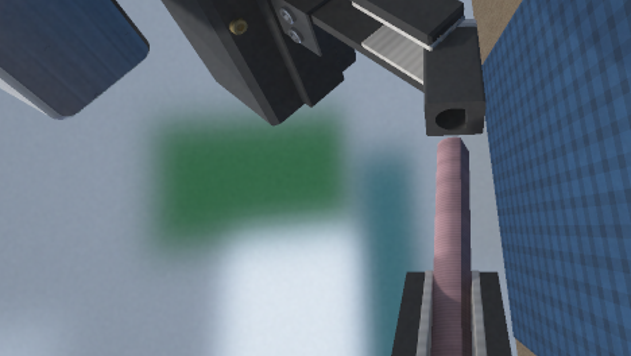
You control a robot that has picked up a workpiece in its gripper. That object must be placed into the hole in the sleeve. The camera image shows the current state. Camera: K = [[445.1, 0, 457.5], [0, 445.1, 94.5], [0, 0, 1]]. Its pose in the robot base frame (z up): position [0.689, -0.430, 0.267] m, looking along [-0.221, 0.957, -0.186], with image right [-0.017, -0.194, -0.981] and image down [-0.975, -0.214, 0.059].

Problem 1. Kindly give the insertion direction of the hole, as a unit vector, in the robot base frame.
[0.65, 0.75, -0.10]
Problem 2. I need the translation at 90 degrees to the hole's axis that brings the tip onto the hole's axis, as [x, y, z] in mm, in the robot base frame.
[3.2, -2.7, 0.3]
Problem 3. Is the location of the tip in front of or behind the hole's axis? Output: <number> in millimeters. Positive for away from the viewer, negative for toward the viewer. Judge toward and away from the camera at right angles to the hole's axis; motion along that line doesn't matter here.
4.2
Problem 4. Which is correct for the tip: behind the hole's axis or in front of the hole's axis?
Behind
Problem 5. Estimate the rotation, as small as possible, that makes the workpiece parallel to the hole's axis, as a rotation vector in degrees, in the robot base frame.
[2, -2, 1]
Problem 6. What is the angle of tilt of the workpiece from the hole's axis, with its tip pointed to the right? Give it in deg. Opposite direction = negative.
3
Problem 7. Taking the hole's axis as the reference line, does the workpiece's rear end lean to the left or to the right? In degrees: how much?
3 degrees left
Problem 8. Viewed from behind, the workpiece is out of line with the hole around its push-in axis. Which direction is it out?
Counterclockwise
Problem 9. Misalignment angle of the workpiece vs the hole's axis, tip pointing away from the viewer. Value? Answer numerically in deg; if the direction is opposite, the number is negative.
0
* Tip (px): (455, 146)
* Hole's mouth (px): (455, 119)
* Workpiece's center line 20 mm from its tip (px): (454, 243)
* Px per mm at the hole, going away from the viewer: 2.7
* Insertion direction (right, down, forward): [-0.06, -0.80, 0.60]
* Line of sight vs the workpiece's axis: 60 degrees
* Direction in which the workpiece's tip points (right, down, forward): [0.00, -0.80, 0.59]
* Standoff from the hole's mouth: 3.8 mm
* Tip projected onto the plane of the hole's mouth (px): (454, 130)
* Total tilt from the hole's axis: 3 degrees
